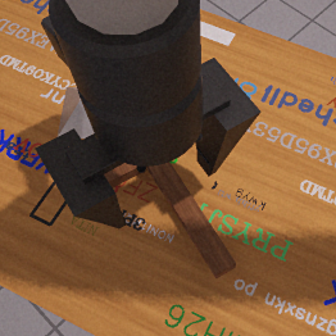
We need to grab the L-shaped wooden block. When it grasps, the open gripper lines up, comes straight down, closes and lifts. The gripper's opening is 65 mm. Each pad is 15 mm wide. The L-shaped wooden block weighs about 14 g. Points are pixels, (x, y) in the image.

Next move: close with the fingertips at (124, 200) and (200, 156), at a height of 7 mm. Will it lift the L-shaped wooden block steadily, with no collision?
Yes.
